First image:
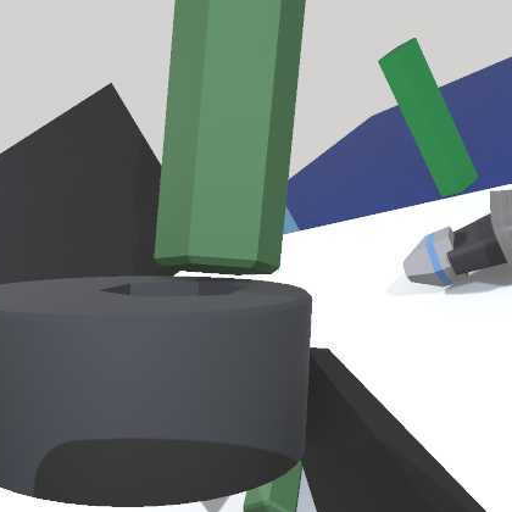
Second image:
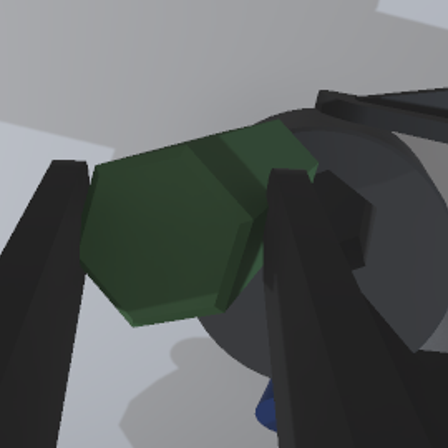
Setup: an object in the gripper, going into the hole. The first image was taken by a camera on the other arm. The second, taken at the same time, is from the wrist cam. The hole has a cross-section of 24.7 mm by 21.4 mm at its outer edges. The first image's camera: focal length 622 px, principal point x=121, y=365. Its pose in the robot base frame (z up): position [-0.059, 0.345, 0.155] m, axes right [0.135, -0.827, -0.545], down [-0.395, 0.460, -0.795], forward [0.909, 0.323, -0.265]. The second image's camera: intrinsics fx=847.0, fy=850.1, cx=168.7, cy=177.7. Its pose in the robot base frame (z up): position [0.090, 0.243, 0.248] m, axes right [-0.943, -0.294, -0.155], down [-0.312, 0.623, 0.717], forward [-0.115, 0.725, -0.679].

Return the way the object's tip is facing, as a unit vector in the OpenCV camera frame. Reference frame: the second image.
[0.27, -0.11, 0.96]
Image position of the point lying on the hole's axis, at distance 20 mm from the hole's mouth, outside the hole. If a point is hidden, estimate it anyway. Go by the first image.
x=173, y=159
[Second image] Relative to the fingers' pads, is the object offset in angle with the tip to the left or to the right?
Right
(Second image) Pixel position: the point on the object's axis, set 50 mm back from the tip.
x=204, y=210
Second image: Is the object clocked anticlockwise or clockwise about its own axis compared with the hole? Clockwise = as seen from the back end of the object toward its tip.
Clockwise
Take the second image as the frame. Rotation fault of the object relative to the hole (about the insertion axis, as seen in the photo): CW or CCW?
CW
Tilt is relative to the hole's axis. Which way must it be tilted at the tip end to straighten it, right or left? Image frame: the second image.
left
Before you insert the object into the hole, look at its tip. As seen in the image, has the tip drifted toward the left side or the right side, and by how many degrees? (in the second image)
The right side, 7.3 degrees
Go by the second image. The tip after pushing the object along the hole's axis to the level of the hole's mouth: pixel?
x=263, y=171
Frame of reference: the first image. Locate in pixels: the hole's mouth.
x=173, y=288
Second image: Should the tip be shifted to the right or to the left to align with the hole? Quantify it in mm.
Right, 11 mm
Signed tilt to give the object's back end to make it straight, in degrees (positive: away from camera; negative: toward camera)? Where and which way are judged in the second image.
+7.0°
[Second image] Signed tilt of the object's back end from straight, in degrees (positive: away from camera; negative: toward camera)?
-7.0°
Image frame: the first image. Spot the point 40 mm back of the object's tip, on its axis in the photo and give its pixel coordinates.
x=236, y=43
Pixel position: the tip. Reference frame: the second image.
x=262, y=174
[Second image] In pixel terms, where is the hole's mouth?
x=317, y=228
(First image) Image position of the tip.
x=216, y=269
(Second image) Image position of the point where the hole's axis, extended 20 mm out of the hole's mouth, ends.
x=319, y=261
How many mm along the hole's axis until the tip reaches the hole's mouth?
2 mm
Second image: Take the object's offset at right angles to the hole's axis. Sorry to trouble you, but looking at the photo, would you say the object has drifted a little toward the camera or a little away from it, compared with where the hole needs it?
toward
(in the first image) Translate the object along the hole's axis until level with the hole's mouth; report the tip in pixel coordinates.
x=215, y=280
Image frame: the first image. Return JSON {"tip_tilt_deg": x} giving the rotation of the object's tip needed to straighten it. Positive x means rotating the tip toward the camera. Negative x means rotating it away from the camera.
{"tip_tilt_deg": -9.0}
